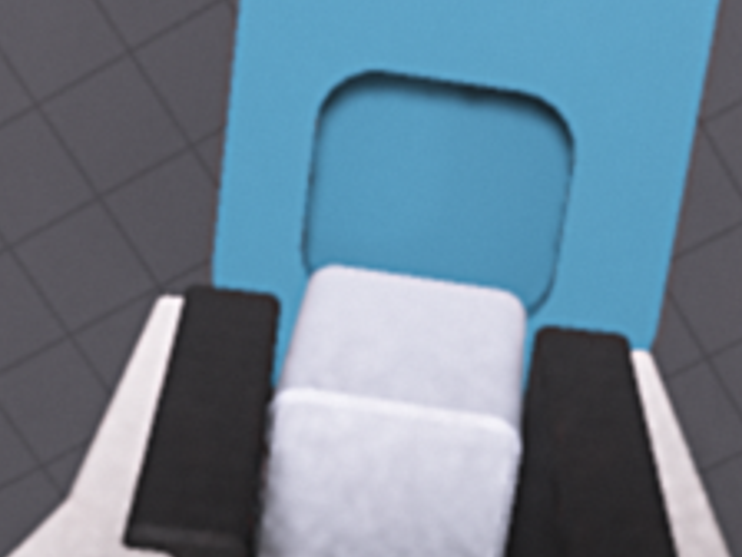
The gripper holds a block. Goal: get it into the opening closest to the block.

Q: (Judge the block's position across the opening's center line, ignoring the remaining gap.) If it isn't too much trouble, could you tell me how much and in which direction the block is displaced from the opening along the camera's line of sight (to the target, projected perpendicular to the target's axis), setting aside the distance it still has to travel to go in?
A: 1 mm away from the camera
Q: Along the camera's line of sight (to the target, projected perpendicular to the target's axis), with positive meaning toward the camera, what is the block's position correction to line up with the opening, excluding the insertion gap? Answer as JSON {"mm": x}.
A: {"mm": 1}
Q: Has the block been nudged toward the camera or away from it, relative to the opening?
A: Away from it
